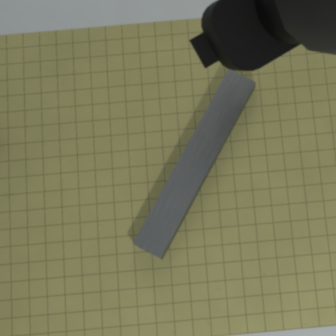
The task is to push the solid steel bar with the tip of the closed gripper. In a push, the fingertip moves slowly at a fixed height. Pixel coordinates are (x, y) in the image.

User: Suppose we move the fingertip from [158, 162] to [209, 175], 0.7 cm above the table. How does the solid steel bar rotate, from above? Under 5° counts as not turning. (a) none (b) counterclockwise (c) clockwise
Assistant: b
